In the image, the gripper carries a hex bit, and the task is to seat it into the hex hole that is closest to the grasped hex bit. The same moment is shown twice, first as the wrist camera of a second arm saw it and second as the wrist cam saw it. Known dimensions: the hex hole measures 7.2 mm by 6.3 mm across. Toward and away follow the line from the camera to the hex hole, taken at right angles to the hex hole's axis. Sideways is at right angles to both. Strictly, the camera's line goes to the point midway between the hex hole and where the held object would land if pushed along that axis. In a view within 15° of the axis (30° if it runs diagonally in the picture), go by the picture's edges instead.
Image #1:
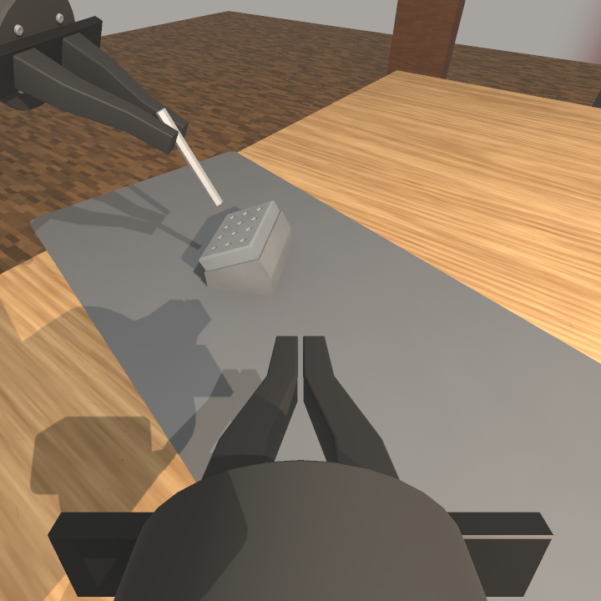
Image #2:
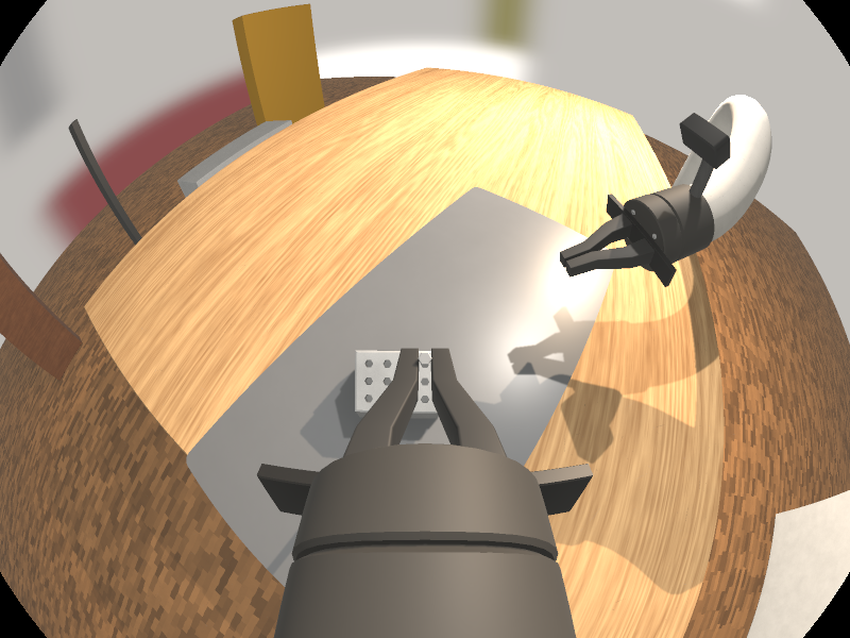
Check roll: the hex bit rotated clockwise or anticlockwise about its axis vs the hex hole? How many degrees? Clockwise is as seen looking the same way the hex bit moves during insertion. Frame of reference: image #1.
Hard to tell from this view: probably between 6° clockwise and 24° anticlockwise. I'd look again from closer, or from another side.
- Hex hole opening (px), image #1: (242, 241)
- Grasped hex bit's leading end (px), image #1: (218, 203)
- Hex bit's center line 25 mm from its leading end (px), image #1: (199, 173)
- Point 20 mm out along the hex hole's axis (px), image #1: (229, 220)
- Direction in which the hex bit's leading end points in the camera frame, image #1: [0.41, 0.70, 0.59]
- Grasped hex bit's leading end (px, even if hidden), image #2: (424, 362)
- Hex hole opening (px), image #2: (425, 364)
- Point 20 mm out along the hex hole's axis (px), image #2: (425, 363)
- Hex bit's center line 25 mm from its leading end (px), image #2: (424, 361)
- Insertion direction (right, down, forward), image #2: [0.00, 0.17, 0.99]
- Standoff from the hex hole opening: 34 mm
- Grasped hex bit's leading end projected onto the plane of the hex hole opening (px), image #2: (424, 364)
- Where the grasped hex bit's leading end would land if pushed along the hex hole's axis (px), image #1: (242, 241)
